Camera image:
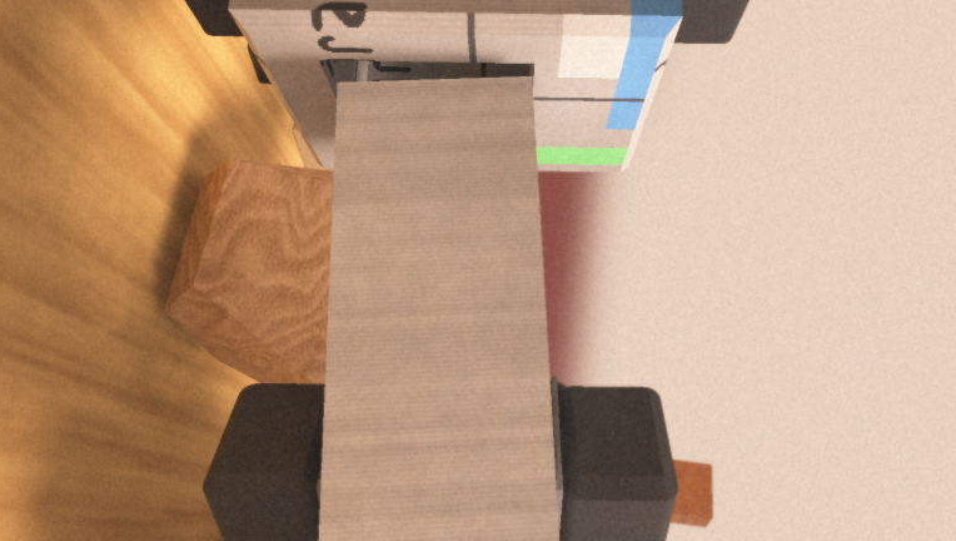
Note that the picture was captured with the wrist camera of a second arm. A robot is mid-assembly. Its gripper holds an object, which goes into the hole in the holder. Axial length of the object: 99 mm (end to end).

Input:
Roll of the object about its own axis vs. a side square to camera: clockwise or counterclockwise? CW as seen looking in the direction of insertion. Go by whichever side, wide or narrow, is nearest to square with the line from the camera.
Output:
counterclockwise

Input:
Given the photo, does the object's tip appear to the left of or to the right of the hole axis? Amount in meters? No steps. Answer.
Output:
right, 0.001 m

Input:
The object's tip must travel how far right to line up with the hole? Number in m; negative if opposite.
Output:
-0.001

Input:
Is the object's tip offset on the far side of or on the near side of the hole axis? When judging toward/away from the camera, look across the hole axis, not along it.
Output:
near side

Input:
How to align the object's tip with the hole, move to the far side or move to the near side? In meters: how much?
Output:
far side, 0.003 m

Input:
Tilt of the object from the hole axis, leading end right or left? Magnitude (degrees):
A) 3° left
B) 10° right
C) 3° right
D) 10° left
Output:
A
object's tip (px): [443, 125]
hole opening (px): [437, 114]
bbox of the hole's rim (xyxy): [318, 60, 534, 157]
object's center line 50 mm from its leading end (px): [448, 494]
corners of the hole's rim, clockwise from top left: [318, 60], [534, 63], [529, 157], [360, 154]
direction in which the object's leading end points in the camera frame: [-0.05, -0.94, 0.33]
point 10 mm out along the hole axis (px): [434, 176]
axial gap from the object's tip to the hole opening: 0.004 m
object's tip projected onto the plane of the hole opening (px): [444, 103]
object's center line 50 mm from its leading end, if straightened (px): [426, 494]
